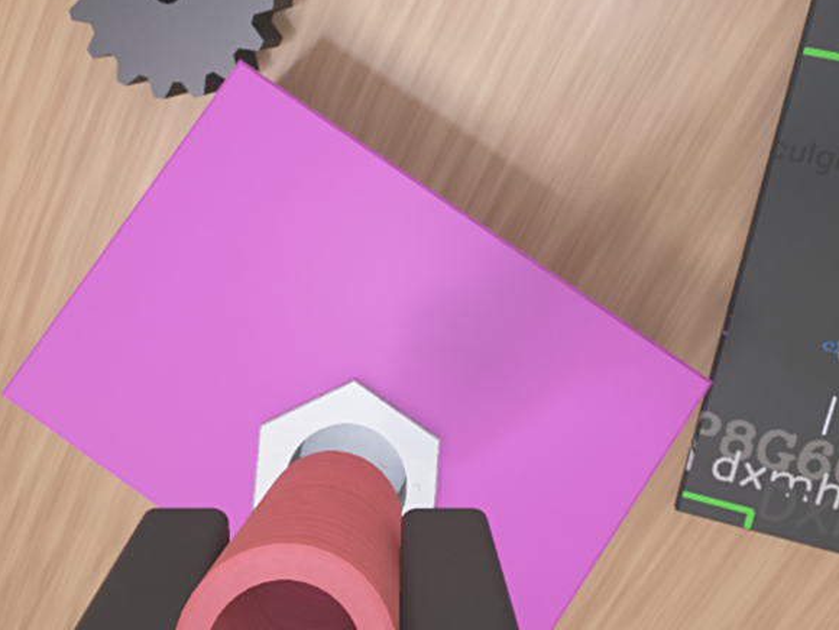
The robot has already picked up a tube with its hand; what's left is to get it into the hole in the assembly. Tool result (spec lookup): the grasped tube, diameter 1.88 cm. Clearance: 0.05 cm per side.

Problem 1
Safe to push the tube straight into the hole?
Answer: Yes. It's lined up and straight, so guide it straight in.
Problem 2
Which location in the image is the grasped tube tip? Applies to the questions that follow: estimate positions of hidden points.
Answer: [331, 523]
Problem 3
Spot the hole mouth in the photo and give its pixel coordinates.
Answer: [345, 486]
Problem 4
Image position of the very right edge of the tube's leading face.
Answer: [402, 523]
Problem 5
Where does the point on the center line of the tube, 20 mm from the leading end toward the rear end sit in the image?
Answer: [316, 566]
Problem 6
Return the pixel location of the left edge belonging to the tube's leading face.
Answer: [260, 523]
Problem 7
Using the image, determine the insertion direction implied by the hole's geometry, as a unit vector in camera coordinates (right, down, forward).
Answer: [0.00, 0.10, 0.99]
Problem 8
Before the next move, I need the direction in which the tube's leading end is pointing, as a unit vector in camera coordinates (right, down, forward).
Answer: [0.00, 0.10, 0.99]
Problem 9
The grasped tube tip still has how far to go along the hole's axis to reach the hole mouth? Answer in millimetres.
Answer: Unclear from nearly end-on: probably 20 to 37 mm. A look from the side would help.
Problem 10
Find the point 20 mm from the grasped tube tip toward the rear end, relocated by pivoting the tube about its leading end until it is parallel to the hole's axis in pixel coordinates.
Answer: [316, 567]
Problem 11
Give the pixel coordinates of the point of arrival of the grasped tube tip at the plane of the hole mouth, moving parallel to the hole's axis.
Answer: [345, 483]
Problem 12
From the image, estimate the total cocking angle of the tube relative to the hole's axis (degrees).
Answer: 0
